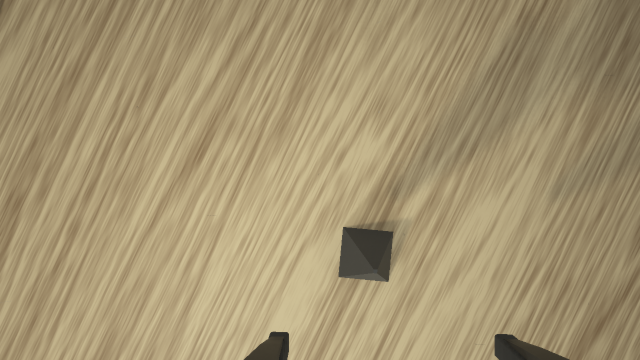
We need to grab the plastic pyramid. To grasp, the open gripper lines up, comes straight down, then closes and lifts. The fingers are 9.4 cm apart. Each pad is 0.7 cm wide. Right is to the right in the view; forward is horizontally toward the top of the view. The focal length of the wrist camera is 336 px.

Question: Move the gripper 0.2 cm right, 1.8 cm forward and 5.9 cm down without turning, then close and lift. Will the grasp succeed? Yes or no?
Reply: No

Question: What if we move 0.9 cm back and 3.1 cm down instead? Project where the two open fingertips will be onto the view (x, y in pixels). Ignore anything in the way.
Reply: (294, 331) and (465, 333)

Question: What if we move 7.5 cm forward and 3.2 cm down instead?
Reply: (294, 179) and (464, 180)

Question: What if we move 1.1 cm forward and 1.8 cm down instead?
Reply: (292, 304) and (475, 306)
